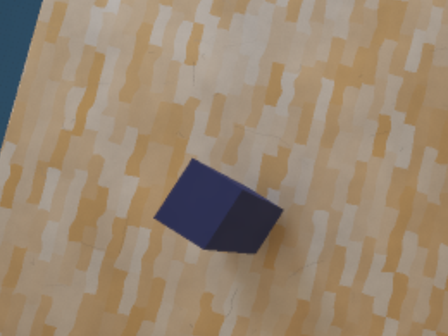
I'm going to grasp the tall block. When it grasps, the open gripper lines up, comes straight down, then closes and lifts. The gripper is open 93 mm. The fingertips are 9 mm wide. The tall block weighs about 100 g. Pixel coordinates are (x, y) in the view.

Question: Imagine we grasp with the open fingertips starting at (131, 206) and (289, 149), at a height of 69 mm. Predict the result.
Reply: It slips out of the fingers as they lift.
